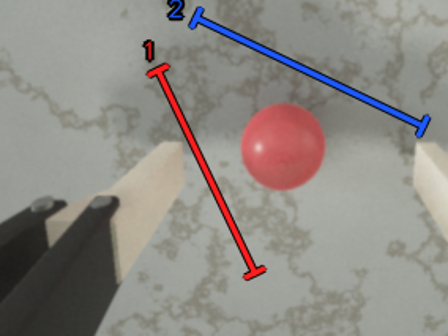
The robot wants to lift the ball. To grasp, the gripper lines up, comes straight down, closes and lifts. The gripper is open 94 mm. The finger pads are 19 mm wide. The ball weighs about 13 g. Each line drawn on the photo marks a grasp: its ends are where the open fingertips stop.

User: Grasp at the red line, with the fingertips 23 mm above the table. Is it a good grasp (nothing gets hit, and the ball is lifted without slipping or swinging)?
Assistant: No.
